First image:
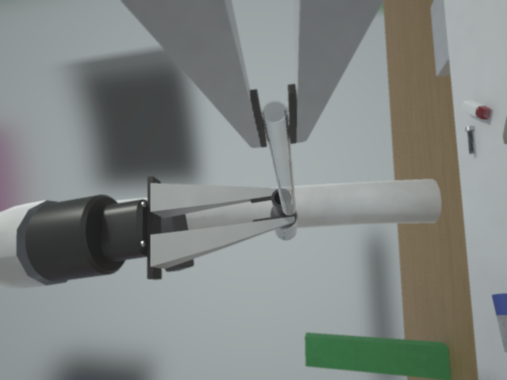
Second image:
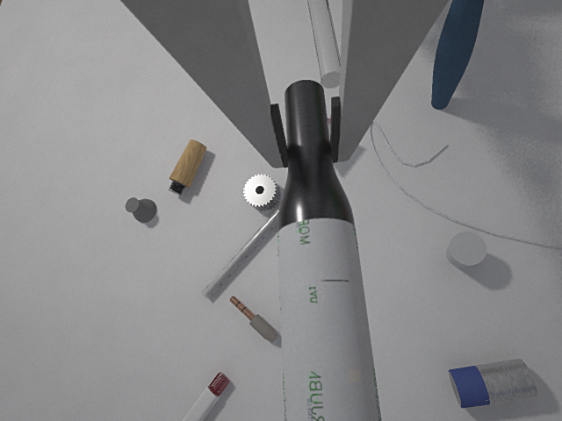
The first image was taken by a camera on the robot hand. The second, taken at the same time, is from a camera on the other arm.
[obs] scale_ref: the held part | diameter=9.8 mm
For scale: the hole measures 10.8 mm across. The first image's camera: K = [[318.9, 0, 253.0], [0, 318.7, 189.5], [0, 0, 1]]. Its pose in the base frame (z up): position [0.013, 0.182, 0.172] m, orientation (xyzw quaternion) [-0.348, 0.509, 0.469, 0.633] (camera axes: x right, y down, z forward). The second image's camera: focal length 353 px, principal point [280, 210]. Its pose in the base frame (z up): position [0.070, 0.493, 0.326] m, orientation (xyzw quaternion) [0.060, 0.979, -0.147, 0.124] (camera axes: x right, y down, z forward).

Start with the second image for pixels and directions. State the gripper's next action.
Swing the held part's rear end 3 deg right, pivoting on its tip. Move the held part 12 mm left and 5 mm toward the camera. Then guide it straight in.
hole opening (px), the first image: [281, 197]
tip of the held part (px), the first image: [289, 208]
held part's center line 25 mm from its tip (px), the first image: [287, 197]
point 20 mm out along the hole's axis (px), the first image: [280, 189]
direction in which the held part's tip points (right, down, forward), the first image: [0.15, 0.35, 0.92]
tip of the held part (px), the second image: [332, 80]
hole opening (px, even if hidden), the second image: [304, 93]
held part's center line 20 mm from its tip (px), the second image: [325, 44]
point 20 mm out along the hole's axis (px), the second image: [300, 55]
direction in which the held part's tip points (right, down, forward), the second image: [0.09, 0.92, -0.39]
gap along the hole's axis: 10 mm
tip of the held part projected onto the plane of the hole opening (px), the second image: [334, 98]
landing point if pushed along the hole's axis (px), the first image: [289, 211]
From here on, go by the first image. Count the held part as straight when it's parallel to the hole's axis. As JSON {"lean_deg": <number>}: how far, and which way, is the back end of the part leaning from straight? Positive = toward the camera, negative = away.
{"lean_deg": -3}
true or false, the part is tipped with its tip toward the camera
true
